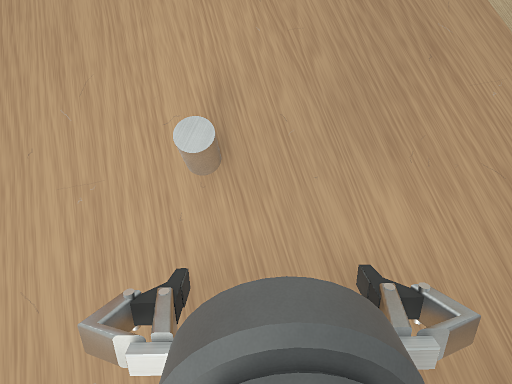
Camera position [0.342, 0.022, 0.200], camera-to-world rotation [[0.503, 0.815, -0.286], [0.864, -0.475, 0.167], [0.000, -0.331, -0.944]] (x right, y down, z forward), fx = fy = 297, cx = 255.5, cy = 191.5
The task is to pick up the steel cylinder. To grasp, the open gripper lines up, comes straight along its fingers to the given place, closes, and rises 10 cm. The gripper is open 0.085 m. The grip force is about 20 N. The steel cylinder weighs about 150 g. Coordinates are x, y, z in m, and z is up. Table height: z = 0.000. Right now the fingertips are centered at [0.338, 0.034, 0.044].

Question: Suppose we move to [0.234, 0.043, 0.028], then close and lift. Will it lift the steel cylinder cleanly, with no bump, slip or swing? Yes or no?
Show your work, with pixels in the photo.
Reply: Open fingertips: [137, 130] and [265, 128]
Their height above the table: 0.028 m
Way in: clear.
The fingers overlap it by 0.015 m from their tips.
Width at the pads: 0.025 m
Once gripped, the pads press on it head-on.
Weight: about 150 g
Center of mass: [199, 147]
The pads can hold that.
Answer: Yes

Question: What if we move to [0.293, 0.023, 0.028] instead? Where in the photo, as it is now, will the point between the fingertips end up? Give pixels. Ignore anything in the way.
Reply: [216, 220]

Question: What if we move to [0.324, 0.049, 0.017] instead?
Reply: [279, 247]
